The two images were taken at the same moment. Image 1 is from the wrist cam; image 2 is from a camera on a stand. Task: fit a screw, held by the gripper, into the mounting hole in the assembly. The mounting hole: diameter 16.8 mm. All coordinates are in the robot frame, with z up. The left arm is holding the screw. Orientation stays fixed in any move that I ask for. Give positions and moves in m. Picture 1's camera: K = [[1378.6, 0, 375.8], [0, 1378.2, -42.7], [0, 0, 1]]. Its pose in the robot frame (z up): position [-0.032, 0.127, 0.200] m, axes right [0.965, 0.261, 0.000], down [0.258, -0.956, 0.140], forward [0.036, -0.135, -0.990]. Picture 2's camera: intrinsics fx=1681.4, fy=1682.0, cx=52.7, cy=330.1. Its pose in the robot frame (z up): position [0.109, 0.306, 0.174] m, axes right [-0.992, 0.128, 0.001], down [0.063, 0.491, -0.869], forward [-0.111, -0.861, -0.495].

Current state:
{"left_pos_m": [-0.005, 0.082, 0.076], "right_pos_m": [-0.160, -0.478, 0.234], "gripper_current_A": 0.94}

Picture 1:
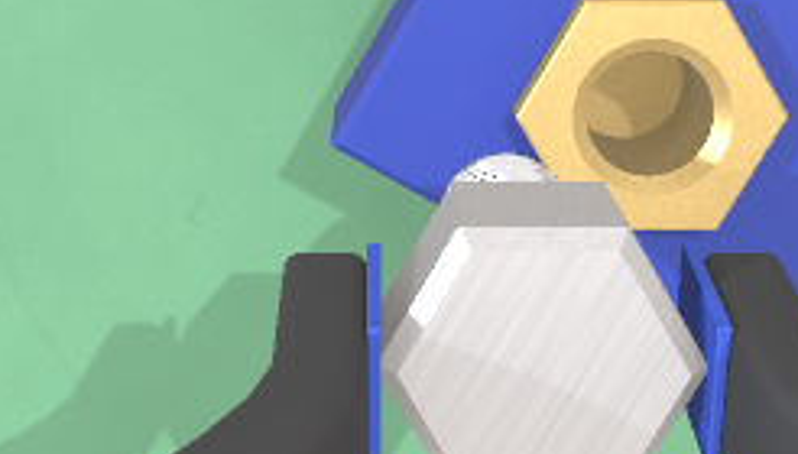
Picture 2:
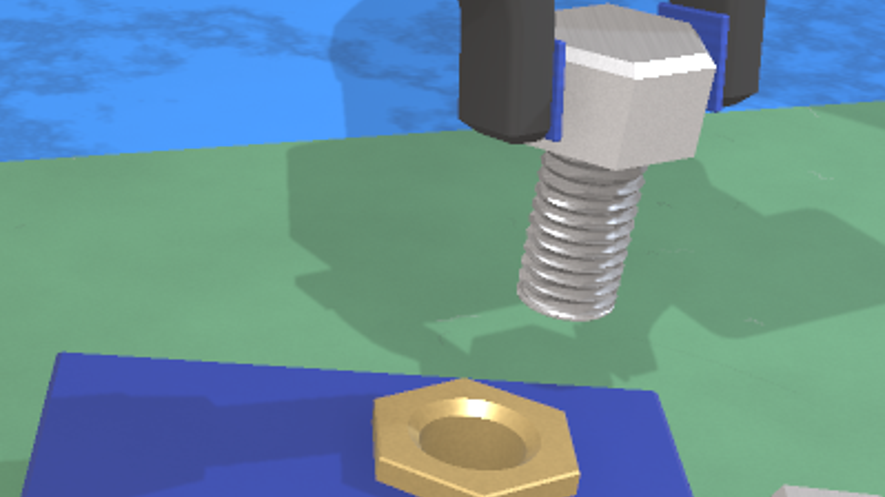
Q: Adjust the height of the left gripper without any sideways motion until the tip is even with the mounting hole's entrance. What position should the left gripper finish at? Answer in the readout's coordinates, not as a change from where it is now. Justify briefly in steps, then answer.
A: Now at [-0.005, 0.082, 0.076]
Move by [0.000, 0.000, -0.016]
x: -0.005 + 0.000 = -0.005
y: 0.082 + 0.000 = 0.082
z: 0.076 - 0.016 = 0.060
So: [-0.005, 0.082, 0.060]
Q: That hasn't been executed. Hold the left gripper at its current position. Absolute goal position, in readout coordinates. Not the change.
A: [-0.005, 0.082, 0.076]
